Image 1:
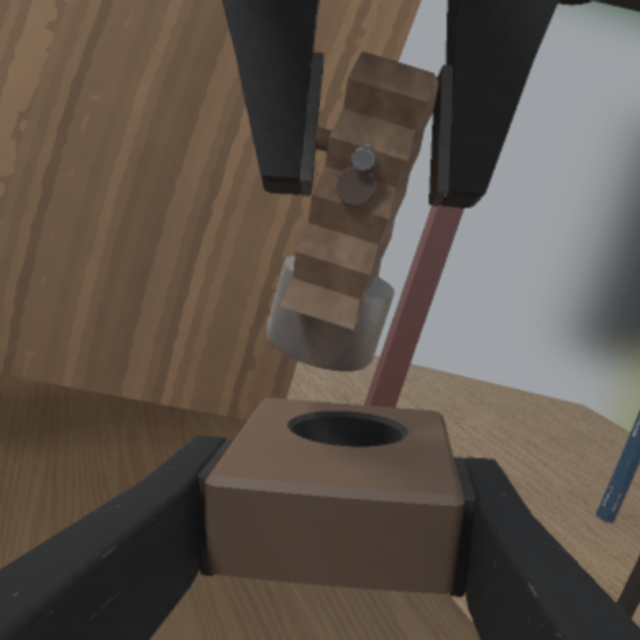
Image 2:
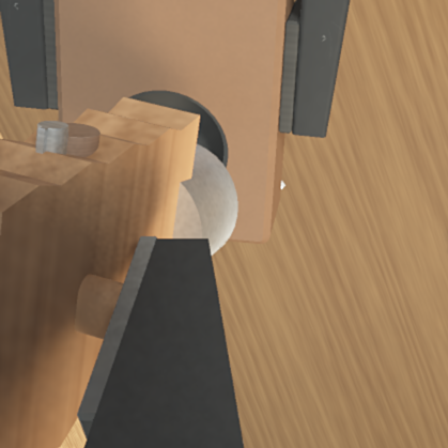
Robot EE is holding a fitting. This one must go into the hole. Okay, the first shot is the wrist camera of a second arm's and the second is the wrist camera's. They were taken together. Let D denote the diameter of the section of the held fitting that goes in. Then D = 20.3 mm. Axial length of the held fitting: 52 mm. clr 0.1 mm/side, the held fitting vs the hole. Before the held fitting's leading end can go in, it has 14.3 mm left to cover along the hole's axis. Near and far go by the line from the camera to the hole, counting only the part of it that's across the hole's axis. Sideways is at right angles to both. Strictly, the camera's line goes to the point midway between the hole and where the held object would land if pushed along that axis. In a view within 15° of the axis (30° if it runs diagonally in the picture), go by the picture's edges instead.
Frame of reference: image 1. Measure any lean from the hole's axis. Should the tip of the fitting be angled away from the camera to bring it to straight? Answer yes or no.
no

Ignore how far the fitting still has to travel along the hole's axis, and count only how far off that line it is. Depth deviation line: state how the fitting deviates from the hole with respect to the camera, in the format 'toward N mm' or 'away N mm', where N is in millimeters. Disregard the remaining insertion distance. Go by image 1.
away 2 mm

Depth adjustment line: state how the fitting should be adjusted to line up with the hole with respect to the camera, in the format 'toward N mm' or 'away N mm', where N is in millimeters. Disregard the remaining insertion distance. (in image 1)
toward 2 mm
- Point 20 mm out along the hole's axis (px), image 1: (355, 320)
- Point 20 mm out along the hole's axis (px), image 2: (130, 203)
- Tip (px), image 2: (181, 198)
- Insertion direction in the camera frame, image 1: [-0.09, 0.97, 0.24]
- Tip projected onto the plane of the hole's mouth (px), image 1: (314, 422)
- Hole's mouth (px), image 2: (165, 149)
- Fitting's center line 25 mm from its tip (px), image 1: (358, 217)
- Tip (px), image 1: (318, 347)
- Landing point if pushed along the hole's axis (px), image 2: (201, 160)
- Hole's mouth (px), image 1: (347, 427)
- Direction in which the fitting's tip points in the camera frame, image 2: [0.21, -0.16, 0.97]
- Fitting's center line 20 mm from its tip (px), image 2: (114, 241)

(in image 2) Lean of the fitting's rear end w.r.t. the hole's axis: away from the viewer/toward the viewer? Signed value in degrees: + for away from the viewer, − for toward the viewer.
-3

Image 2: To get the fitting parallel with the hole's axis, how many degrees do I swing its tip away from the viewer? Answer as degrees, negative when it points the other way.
-3
